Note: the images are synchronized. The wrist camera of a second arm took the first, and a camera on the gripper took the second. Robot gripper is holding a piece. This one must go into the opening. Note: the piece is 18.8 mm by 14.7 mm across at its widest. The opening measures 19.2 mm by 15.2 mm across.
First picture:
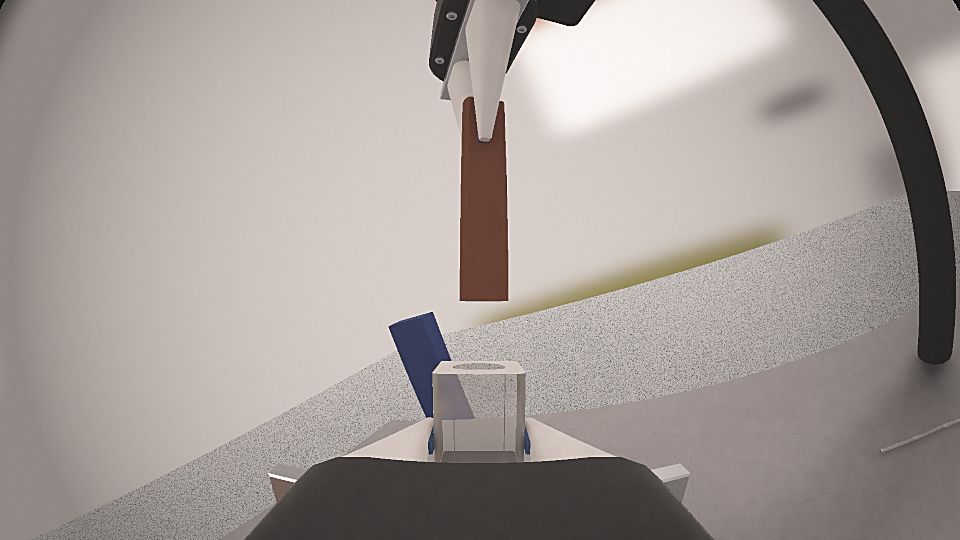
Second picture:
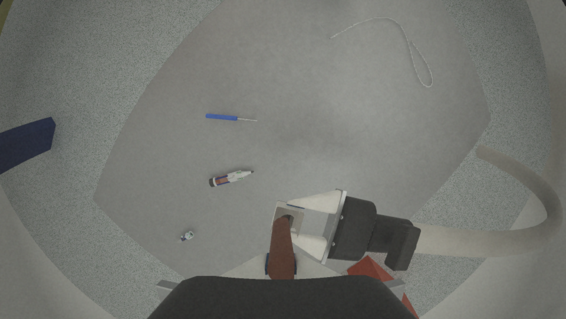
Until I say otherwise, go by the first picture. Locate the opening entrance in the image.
(479,366)

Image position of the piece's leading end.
(484,300)

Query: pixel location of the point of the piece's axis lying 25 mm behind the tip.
(484,236)

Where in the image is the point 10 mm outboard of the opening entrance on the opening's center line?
(479,339)

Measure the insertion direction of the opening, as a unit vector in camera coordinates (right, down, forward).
[0.00, 0.99, -0.11]

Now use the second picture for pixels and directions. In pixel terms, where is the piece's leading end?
(282,226)

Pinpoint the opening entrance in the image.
(287,223)

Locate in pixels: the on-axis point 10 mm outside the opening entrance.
(287,225)

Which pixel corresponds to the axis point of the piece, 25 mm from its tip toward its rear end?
(282,234)

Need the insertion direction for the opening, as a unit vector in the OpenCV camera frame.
[-0.01, 0.03, 1.00]

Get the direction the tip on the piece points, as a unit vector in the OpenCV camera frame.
[-0.01, 0.03, 1.00]

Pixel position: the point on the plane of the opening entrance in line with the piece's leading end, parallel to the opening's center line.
(282,220)

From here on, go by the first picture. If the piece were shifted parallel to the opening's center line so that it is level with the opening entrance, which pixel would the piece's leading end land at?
(484,364)

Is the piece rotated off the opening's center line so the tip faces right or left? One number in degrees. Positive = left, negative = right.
0

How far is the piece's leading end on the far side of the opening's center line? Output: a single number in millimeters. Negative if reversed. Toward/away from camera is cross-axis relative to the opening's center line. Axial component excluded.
6

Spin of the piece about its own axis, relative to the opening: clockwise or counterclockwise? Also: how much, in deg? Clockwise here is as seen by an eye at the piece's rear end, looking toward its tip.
15° counterclockwise
